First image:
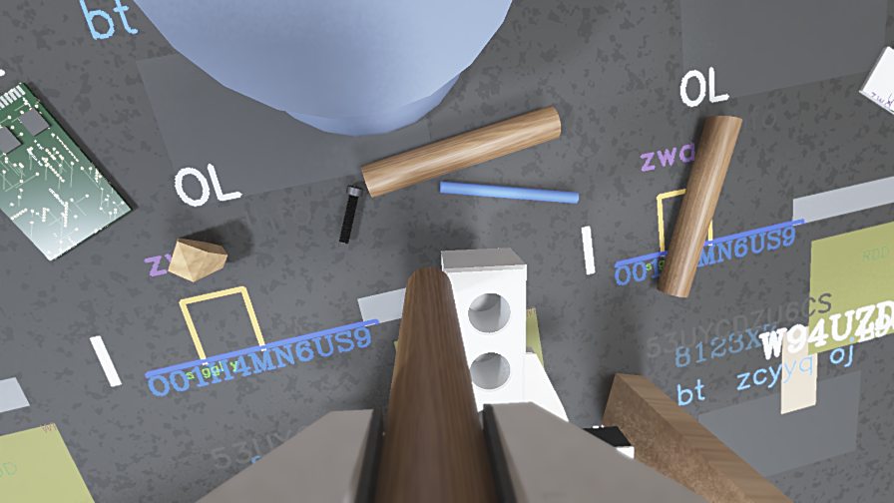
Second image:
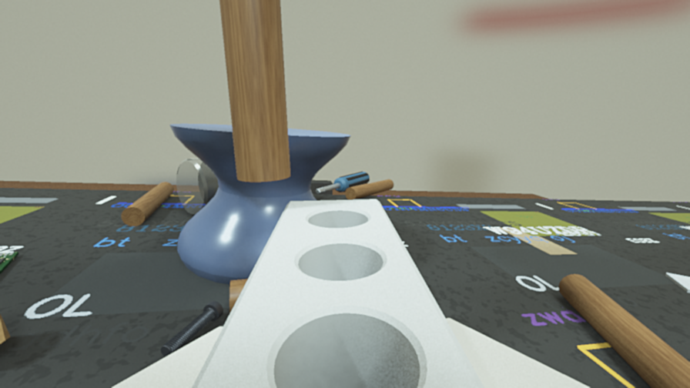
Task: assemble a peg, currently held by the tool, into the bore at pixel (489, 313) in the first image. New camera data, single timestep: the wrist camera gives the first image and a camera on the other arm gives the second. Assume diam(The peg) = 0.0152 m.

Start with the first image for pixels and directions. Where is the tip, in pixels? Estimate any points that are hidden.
[429, 289]
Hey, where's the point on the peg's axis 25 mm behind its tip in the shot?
[430, 319]
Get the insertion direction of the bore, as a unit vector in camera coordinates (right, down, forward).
[-0.05, -0.23, 0.97]
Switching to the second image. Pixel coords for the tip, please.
[264, 176]
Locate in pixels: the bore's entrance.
[338, 216]
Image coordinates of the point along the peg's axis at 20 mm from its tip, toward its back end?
[258, 106]
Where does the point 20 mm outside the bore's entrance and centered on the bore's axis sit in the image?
[336, 138]
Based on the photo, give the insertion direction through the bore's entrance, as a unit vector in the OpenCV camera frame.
[0.01, 0.97, 0.24]
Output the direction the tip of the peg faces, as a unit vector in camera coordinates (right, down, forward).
[0.01, 0.97, 0.24]
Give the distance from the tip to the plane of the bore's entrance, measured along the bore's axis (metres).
0.0085 m
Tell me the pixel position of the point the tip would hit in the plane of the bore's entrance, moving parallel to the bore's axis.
[266, 204]
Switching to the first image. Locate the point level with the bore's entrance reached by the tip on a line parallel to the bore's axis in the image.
[428, 281]
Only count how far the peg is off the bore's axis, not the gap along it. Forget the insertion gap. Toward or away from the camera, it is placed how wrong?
Too much toward the camera
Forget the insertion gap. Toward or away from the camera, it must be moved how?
Away from the camera
